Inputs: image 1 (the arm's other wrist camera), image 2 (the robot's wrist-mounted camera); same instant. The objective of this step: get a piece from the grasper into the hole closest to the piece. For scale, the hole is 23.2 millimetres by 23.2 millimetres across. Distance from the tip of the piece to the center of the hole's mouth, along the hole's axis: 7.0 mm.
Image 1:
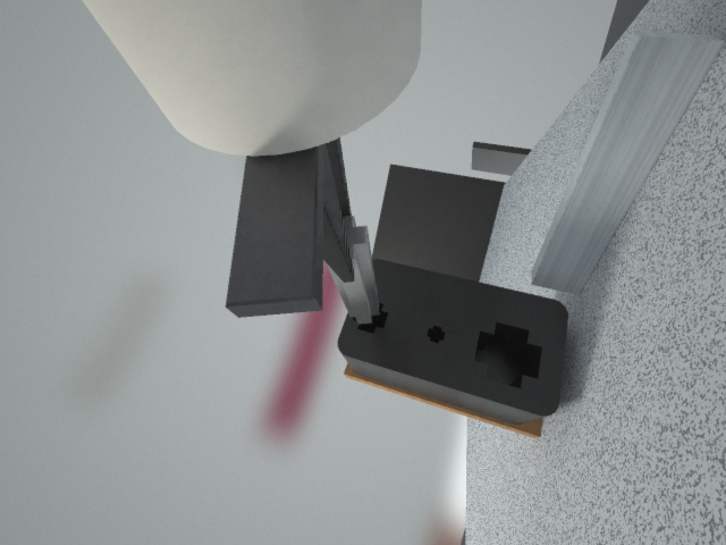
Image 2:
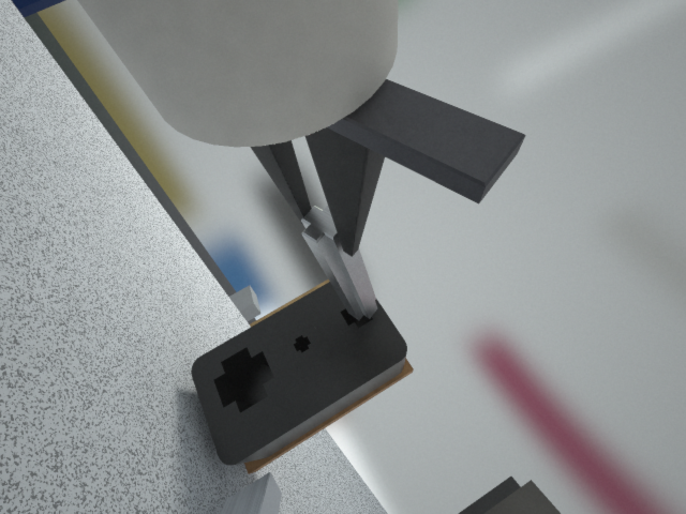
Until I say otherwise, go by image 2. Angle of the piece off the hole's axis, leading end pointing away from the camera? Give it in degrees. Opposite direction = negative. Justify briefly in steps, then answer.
If it were straight, the piece would be seen about 19° from end-on
It's seen about 22° from end-on
Its back end leans 22 - 19 = 3° away from the camera, so its leading end points toward the camera
=> -3
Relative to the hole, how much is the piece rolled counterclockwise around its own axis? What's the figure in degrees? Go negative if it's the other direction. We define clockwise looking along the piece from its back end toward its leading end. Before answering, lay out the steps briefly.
Across its leading end, its midline runs from [354, 316] to [370, 296]
Matched to the hole, that would run from [351, 313] to [373, 299]
So it's rolled about 21° counterclockwise
=> 21
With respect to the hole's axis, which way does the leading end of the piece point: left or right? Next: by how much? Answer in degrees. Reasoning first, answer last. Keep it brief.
Leading end at [362, 306]
50 mm back along its center line: [349, 277]
If it were straight, that would be at [356, 278]
The difference has a component of 6.9 px left
At about 1.68 px/mm, that's 6.9 / 1.68 = 4.1 mm
Its back end leans asin(4.1 / 50) = 5° that way, so its leading end points right
=> Right, 5 deg
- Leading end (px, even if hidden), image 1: [364, 309]
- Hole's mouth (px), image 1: [370, 316]
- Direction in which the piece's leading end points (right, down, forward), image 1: [0.09, 0.36, 0.93]
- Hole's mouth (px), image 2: [357, 310]
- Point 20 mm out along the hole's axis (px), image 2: [355, 301]
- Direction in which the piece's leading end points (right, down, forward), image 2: [0.21, 0.46, 0.86]
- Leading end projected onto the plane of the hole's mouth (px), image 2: [363, 309]
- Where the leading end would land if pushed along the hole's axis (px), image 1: [365, 313]
